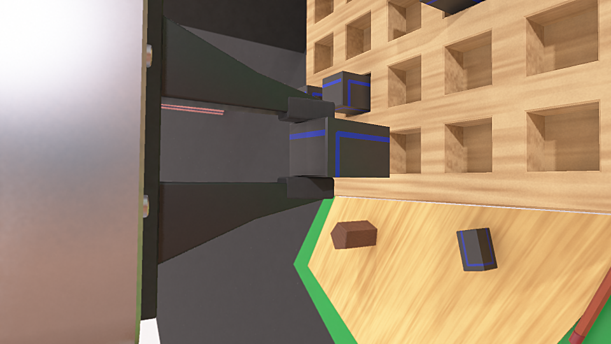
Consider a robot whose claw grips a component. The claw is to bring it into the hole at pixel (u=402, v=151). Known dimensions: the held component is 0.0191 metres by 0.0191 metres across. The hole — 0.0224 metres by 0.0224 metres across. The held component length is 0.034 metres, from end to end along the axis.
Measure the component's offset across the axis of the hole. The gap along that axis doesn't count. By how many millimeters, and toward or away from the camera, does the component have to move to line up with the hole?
23.4 mm away from the camera.
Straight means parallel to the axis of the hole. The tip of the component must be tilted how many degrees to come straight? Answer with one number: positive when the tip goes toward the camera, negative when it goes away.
+8.6°
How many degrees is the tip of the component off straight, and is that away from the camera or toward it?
8.6°, away from the camera
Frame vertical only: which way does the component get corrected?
Toward the top
